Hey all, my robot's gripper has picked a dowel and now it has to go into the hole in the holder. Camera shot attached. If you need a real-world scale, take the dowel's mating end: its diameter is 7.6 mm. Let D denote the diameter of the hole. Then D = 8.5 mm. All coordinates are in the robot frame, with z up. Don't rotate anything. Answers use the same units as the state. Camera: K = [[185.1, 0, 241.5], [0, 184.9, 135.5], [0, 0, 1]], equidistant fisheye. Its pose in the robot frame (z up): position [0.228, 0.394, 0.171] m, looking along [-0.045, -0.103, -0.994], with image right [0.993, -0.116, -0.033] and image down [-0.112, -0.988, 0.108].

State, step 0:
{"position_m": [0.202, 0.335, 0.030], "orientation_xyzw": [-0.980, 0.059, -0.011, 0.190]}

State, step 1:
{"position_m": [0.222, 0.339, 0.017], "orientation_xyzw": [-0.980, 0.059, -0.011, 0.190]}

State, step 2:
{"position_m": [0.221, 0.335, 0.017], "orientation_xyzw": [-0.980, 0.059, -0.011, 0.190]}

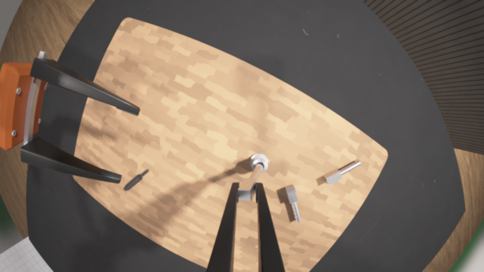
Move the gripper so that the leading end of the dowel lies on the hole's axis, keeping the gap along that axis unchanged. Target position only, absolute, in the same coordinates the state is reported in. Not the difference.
[0.222, 0.335, 0.017]

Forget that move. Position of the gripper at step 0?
[0.202, 0.335, 0.030]

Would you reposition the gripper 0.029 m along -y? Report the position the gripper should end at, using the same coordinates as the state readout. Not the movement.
[0.221, 0.306, 0.017]
